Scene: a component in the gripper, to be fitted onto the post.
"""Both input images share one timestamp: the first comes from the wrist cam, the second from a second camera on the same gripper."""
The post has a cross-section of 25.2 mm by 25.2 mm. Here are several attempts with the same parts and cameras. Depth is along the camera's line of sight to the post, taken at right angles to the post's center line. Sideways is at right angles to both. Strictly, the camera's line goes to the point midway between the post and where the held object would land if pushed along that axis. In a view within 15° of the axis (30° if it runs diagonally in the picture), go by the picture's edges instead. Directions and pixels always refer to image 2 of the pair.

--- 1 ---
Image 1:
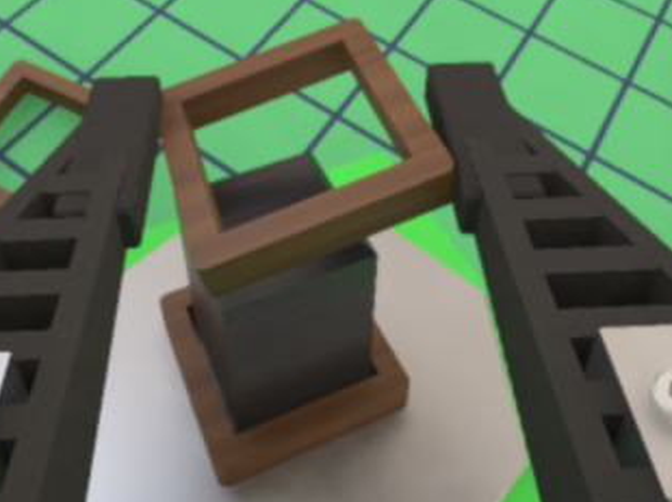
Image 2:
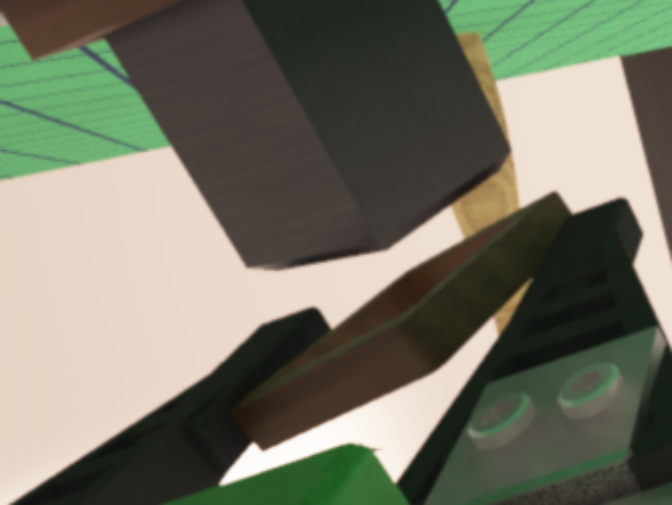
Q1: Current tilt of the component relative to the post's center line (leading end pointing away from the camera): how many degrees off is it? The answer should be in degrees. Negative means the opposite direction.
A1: 10

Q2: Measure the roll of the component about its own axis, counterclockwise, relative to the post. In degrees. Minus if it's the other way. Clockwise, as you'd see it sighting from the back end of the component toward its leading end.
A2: -6

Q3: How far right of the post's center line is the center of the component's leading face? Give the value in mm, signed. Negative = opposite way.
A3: -3.1

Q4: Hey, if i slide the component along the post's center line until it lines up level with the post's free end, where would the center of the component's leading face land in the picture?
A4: [367, 225]

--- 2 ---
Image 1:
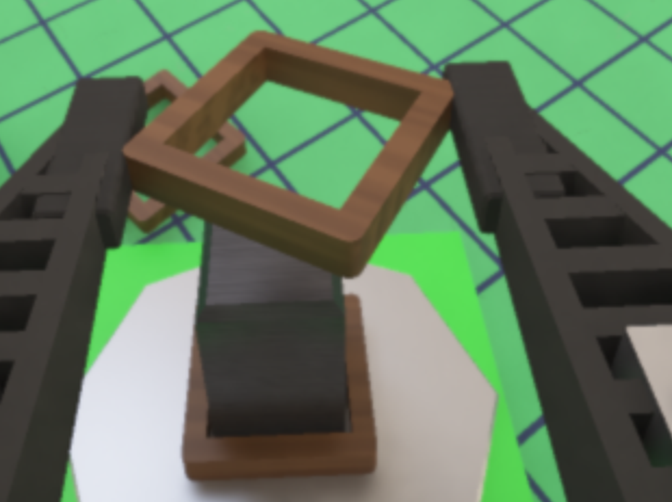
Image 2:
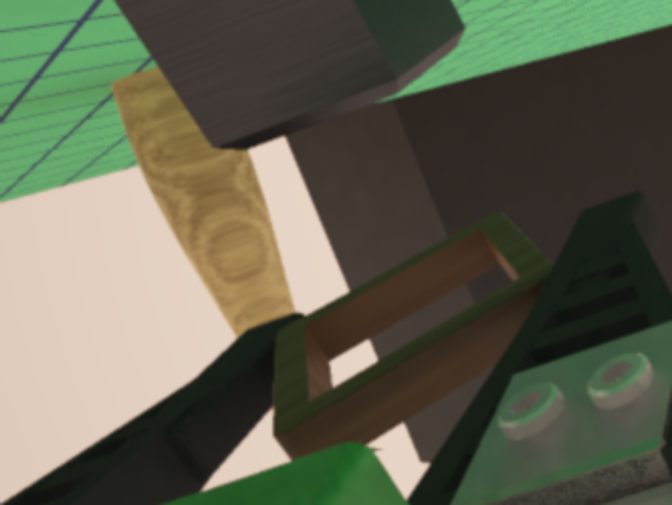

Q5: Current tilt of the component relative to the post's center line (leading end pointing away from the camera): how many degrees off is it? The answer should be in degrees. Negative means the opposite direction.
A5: 0

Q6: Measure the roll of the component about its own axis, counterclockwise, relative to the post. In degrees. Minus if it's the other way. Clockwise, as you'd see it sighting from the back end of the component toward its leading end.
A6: -31

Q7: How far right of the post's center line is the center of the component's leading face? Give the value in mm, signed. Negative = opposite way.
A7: -8.3

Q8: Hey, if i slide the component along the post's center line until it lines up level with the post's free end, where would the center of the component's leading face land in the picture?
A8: [297, 126]
